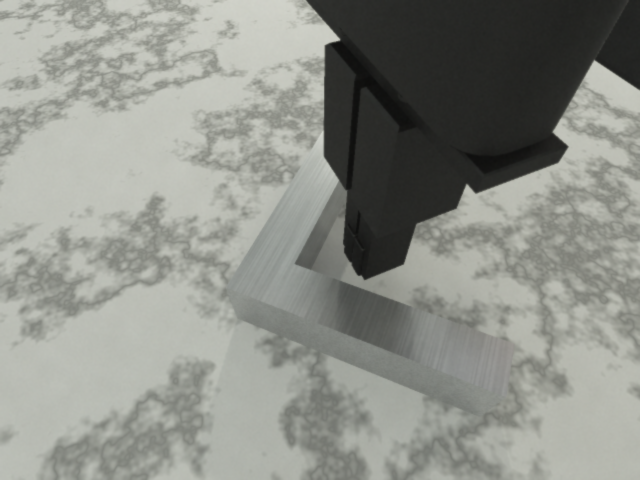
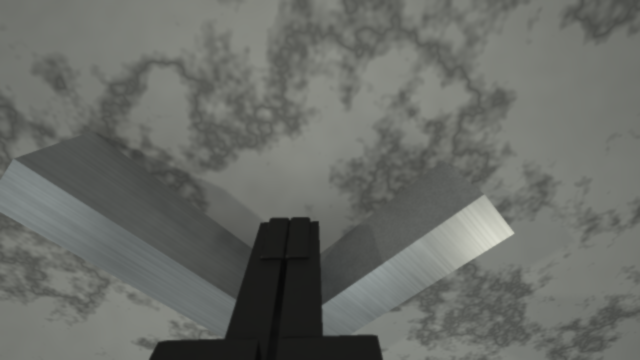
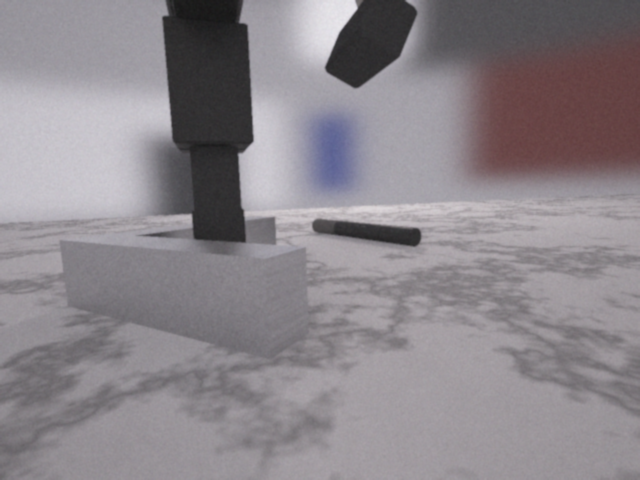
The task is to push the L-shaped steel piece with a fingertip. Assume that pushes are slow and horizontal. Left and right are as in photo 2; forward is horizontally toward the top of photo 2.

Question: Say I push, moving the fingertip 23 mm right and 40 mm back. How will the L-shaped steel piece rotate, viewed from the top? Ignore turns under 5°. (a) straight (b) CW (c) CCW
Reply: b
